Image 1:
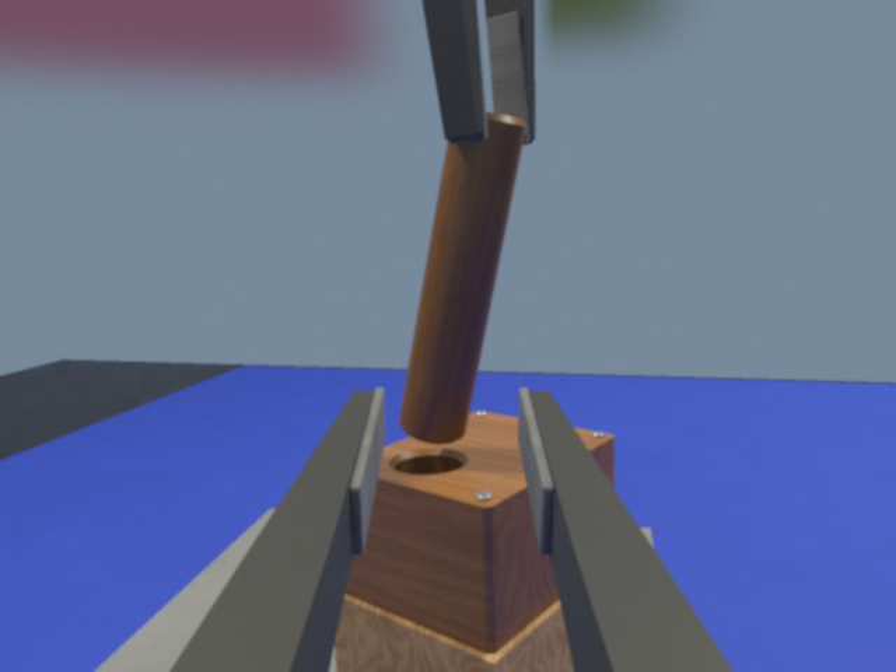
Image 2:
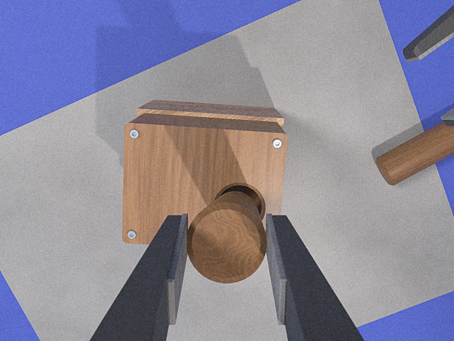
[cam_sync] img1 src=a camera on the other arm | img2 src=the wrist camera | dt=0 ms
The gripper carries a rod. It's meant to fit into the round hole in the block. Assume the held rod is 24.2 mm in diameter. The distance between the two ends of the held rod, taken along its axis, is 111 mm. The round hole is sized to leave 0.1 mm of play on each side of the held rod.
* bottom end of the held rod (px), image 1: (431, 431)
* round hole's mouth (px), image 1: (428, 460)
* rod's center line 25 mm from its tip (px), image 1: (443, 365)
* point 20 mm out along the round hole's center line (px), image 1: (426, 406)
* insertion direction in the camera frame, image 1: [0.03, 0.99, 0.15]
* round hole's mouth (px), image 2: (239, 208)
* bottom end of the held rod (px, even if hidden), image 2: (234, 214)
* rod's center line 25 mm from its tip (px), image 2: (233, 218)
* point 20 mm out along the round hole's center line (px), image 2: (239, 220)
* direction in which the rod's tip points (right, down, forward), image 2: [0.04, 0.01, 1.00]
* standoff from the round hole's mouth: 10.0 mm
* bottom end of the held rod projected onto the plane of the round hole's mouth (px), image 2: (234, 208)
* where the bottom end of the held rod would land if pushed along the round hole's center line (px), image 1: (432, 458)
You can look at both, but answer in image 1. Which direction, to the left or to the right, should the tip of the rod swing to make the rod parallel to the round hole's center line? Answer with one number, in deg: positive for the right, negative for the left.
+12
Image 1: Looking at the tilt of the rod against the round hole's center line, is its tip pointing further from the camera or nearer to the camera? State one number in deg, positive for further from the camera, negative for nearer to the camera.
+7
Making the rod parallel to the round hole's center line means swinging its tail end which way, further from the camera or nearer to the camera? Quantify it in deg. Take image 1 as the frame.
7° further
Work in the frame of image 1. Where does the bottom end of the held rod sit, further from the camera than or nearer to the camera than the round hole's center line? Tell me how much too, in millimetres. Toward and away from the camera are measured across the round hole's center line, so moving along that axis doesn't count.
2.1 mm further
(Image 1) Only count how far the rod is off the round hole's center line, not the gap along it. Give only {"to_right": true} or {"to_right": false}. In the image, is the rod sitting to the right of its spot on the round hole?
{"to_right": true}
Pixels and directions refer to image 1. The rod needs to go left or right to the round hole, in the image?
Left
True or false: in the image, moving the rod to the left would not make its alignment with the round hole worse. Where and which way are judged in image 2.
False
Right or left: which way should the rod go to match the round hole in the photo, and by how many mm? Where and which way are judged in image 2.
Right, 2.4 mm
